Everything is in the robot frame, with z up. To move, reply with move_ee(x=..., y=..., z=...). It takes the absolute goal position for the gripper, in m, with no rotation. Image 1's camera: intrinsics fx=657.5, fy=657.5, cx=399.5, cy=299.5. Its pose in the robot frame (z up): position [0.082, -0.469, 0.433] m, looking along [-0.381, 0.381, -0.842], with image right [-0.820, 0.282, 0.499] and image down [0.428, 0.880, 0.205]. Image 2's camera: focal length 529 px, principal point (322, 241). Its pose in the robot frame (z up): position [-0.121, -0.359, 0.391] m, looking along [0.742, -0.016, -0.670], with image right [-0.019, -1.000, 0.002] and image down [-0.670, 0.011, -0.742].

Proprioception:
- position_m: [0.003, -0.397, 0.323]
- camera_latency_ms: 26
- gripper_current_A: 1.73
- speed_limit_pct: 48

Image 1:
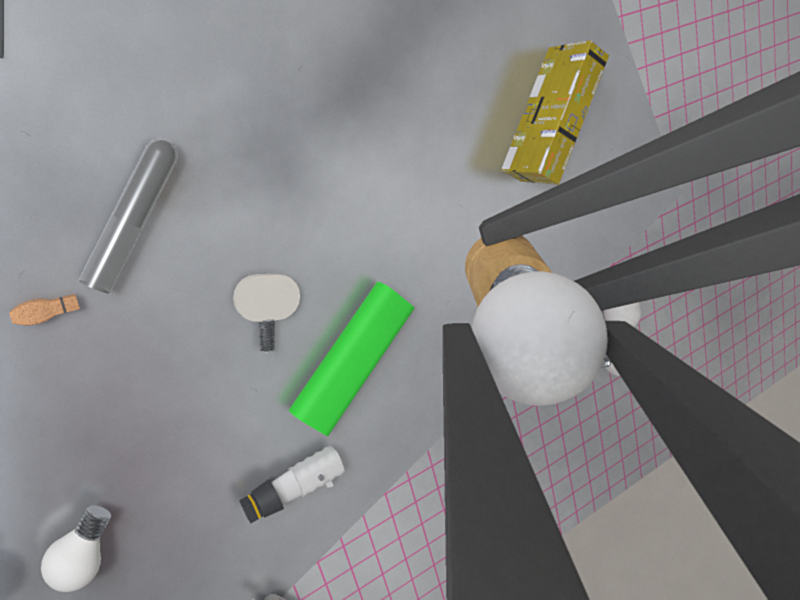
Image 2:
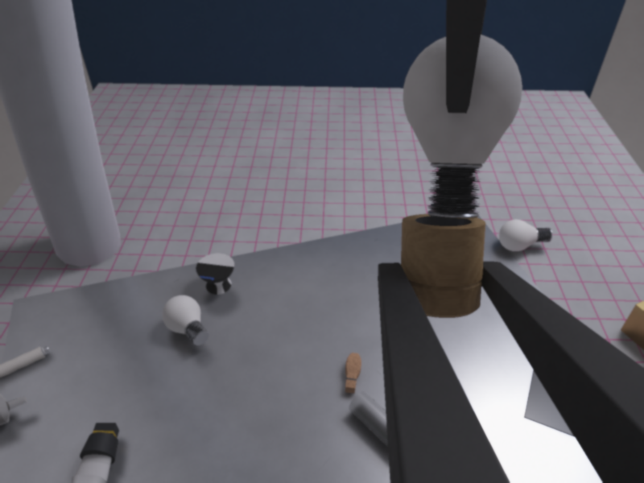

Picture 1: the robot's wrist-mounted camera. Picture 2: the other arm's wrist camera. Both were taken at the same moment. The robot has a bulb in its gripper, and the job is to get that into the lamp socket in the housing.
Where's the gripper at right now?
[0.003, -0.397, 0.323]
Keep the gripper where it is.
move_ee(x=0.003, y=-0.397, z=0.323)
